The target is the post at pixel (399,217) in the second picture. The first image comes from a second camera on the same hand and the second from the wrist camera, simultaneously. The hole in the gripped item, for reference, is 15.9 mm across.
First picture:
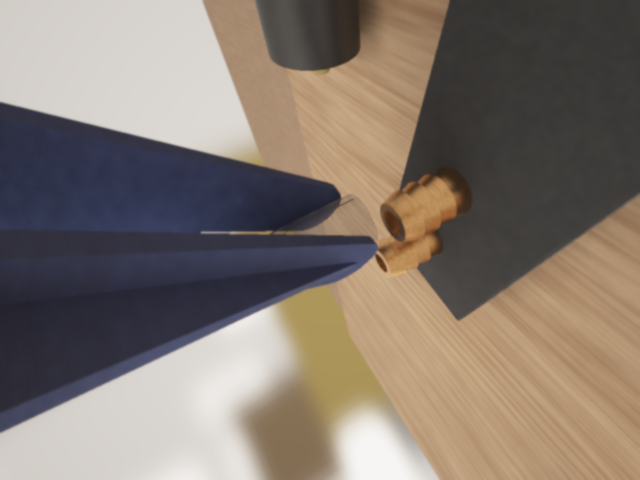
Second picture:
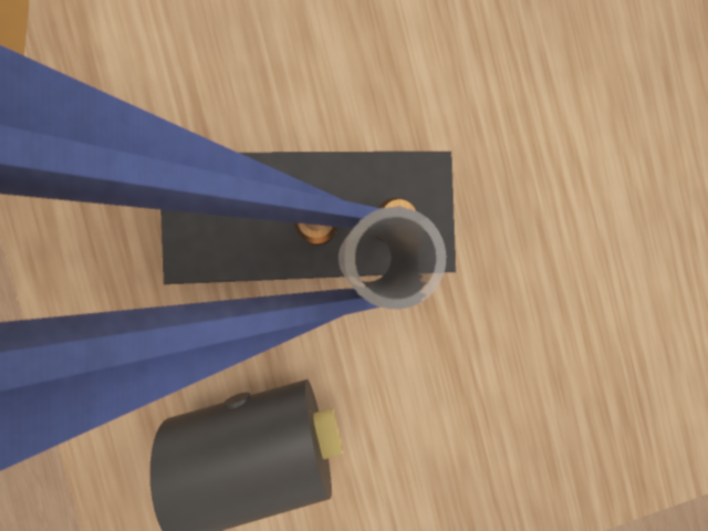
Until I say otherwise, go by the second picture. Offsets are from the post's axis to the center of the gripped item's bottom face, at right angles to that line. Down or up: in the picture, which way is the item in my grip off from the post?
down
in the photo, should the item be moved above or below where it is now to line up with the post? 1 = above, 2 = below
1
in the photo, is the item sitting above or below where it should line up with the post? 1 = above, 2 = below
2
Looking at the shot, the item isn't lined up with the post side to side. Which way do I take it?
Right
